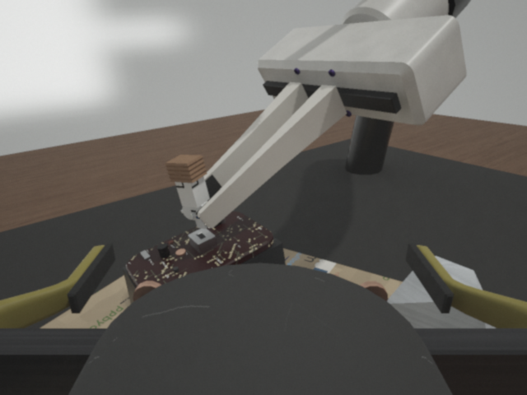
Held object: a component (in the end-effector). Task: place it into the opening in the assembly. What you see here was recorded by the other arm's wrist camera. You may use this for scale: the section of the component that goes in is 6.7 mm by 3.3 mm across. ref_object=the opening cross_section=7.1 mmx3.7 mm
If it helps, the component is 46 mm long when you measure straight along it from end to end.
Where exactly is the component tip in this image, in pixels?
(203, 227)
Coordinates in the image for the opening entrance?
(201, 235)
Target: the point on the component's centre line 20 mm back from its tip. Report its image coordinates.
(195, 198)
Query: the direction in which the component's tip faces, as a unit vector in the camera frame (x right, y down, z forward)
[0.18, 0.89, 0.41]
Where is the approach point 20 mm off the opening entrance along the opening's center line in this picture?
(193, 208)
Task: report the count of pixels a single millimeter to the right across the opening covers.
1.6
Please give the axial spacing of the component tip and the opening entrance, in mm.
5.7 mm
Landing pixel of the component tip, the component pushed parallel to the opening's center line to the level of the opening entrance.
(205, 234)
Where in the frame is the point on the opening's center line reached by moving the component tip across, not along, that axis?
(199, 228)
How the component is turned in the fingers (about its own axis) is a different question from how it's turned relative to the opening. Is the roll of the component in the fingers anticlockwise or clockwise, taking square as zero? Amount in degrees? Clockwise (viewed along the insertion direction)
Hard to tell from this view: probably between 4.0° clockwise and 39.0° anticlockwise. A closer look or another angle would help.
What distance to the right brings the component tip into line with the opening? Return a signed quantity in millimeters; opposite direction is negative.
-2.5
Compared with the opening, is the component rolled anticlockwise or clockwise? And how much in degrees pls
Can't tell exactly from this view: probably between 5.0° clockwise and 38.0° anticlockwise. I'd look again from closer, or from another side.
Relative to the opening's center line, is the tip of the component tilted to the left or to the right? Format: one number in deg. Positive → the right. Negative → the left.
+0.7
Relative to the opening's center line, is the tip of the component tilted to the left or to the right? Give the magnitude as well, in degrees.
right, 0.7°
